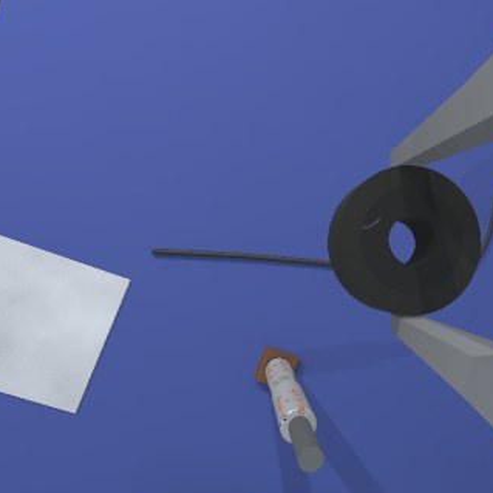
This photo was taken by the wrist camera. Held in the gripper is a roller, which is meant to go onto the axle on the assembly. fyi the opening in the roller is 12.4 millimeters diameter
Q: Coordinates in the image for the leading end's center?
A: (393, 243)
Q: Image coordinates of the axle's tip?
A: (311, 459)
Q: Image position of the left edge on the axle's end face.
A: (298, 460)
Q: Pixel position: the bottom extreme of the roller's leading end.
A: (395, 311)
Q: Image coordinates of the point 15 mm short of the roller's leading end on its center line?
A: (412, 240)
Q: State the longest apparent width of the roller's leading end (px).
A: 135 px
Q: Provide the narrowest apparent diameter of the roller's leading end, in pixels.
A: 127 px
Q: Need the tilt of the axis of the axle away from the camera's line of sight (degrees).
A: 25°
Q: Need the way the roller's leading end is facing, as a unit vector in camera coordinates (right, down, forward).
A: [-0.28, 0.06, 0.96]
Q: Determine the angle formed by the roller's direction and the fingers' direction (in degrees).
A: 4°
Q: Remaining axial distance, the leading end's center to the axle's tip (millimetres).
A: 55.8 mm
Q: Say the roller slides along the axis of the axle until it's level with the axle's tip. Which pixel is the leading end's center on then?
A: (348, 243)
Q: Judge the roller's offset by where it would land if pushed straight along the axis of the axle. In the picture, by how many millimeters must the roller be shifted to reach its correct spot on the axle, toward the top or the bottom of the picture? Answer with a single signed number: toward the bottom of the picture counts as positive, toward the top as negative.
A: +80.8 mm
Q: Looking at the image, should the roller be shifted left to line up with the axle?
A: Yes
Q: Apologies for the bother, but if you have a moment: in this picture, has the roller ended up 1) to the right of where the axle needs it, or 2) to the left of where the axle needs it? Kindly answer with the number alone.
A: 1
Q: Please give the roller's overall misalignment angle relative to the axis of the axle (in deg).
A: 4°
